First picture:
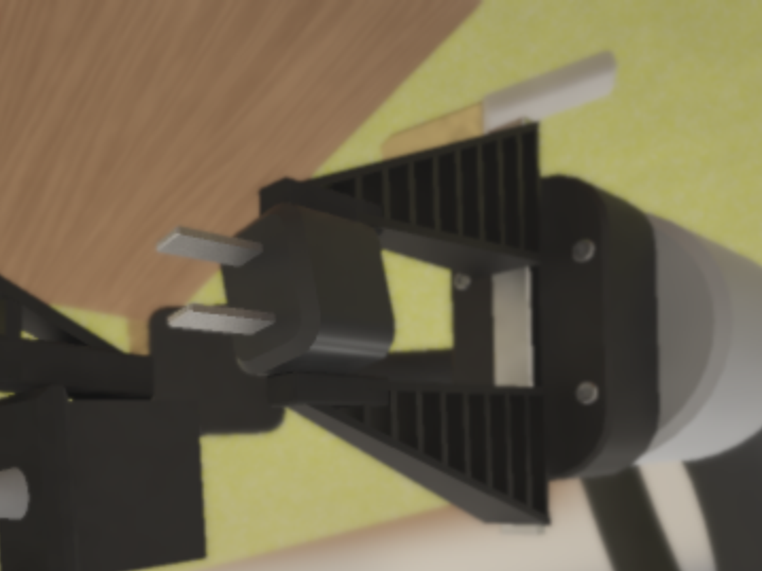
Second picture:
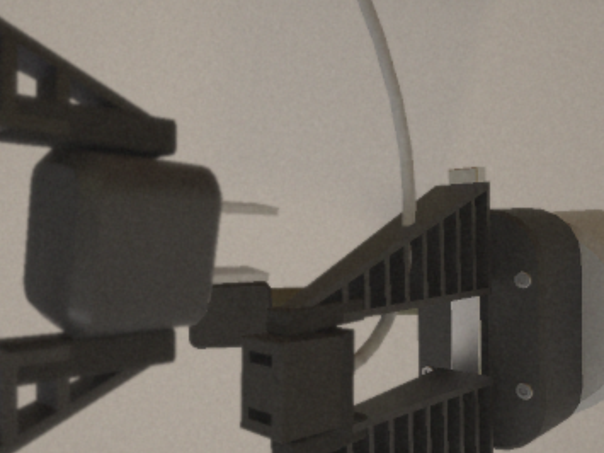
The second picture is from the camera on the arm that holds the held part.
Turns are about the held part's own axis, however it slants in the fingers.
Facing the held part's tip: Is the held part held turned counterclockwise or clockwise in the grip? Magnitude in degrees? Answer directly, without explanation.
counterclockwise, 11°

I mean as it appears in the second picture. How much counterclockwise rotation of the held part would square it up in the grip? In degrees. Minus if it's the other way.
11
